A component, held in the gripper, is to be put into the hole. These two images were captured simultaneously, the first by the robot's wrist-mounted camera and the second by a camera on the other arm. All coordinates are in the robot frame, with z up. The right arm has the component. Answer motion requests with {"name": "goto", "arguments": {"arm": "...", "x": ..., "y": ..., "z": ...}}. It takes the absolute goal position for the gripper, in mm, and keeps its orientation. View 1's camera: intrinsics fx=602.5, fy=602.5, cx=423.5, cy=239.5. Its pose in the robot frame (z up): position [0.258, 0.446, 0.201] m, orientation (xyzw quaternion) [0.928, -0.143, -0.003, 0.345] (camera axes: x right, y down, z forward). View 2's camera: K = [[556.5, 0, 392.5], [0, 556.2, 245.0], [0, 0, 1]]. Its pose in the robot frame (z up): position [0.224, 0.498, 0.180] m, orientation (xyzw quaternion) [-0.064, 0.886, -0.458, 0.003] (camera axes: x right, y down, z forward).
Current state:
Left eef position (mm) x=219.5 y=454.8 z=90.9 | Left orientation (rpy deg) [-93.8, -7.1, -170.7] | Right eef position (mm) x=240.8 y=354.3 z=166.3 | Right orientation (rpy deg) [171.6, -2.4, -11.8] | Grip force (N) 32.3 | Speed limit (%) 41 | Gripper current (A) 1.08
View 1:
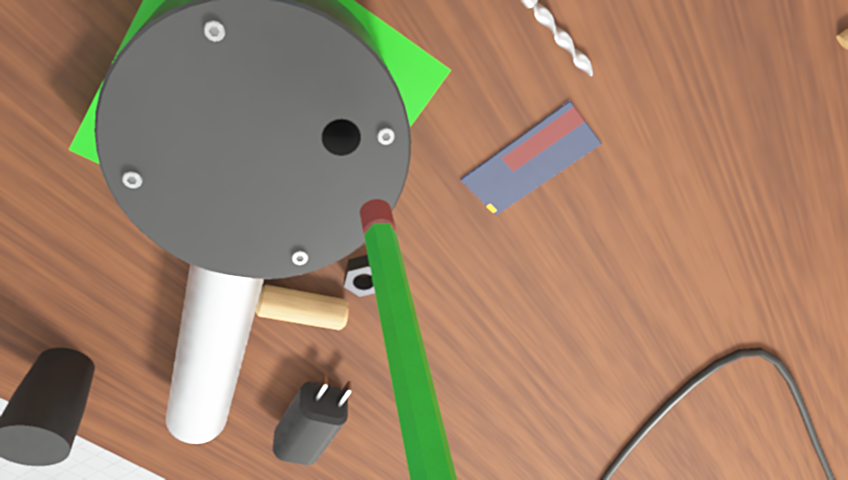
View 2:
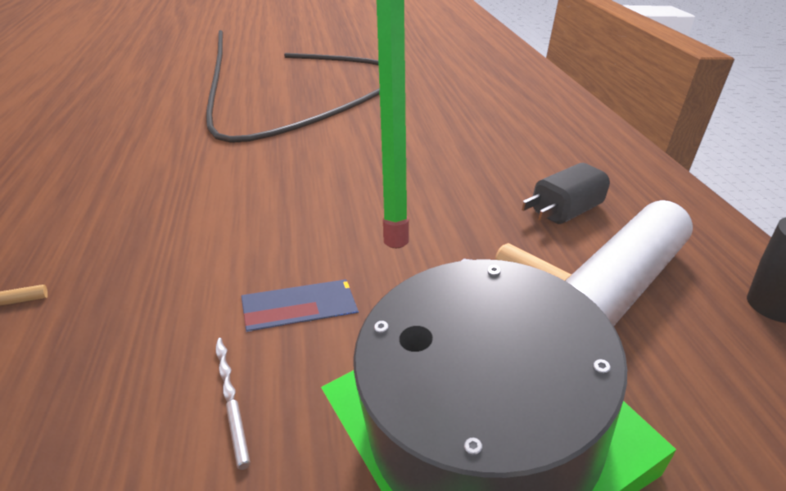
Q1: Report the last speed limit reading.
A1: 41%
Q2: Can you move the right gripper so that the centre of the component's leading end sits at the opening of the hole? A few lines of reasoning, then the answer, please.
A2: Now at x=240.8 y=354.3 z=166.3
Move by x=-8.9 y=0.4 z=-38.1
x: 240.8 - 8.9 = 231.9
y: 354.3 + 0.4 = 354.7
z: 166.3 - 38.1 = 128.2
So: {"name": "goto", "arguments": {"arm": "right", "x": 231.9, "y": 354.7, "z": 128.2}}
